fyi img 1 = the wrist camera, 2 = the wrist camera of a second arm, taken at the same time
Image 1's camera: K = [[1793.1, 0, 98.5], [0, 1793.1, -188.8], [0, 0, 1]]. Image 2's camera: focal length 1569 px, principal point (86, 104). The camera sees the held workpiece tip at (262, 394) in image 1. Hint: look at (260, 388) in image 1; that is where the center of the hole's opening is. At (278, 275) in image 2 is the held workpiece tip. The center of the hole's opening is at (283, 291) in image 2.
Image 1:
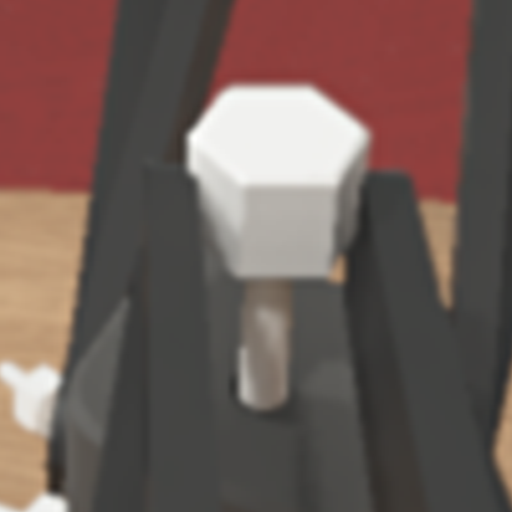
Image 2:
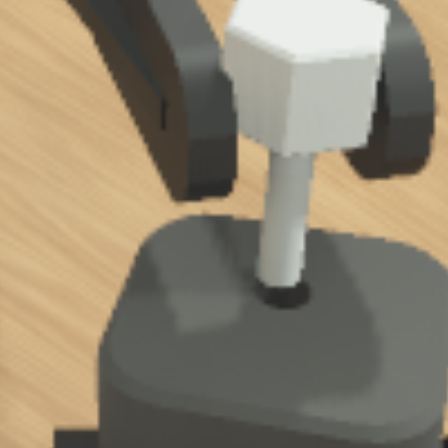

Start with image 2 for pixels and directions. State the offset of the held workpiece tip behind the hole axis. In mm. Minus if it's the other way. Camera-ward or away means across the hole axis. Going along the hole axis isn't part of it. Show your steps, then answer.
Image 2: tip at (278, 275), hole at (283, 291)
Image 1: tip at (262, 394), hole at (260, 388)
Let g be the gap along the axis, d the offset away from image 2's camera, and s the offset to the right in image 2
s ≈ -0.5 mm
In image 2 it looks 1.5 mm out along the axis: 0.8 g + 0.6 d = 1.5
In image 1 it looks -0.5 mm out along the axis: 0.7 g - 0.7 d + 0.14 s = -0.5
Solving: g = 0.8 mm, d = 1.4 mm
So: 1.4
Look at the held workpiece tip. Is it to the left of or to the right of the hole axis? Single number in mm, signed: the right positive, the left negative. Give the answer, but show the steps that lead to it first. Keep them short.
Tip at (278, 275), hole at (283, 291)
Gap along the axis ≈ 0.8 mm
Pushed straight in, it lands at (278, 282)
Its miss has a component of 5.5 px to the left
Scale that way ≈ 10.5 px/mm
Offset = 5.5 / 10.5 = 0.5 mm
So: -0.5
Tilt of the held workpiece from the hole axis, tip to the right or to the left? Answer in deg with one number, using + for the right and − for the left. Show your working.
Tip at (278, 275)
20 mm back along its center line: (298, 101)
If it were straight, that would be at (290, 96)
The difference has a component of 7.8 px to the right
At about 11.27 px/mm, that's 7.8 / 11.27 = 0.7 mm
Its rear end leans asin(0.7 / 20) = 2° that way, so its tip points to the left
So: -2
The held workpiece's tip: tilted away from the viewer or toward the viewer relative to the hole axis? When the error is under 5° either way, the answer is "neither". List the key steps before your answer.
If it were straight, the held workpiece would be seen about 53° from end-on
It's seen about 51° from end-on
Its rear end leans 53 - 51 = 2° toward the viewer, so its tip points away from the viewer
So: neither
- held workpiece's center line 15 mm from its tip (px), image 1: (271, 262)
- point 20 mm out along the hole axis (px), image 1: (277, 219)
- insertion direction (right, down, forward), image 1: [-0.03, 0.88, 0.47]
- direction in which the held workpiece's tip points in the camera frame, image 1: [-0.01, 0.90, 0.43]
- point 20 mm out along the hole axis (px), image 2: (295, 112)
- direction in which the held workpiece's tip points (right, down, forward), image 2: [-0.02, 0.84, 0.54]
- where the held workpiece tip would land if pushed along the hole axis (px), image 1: (261, 400)
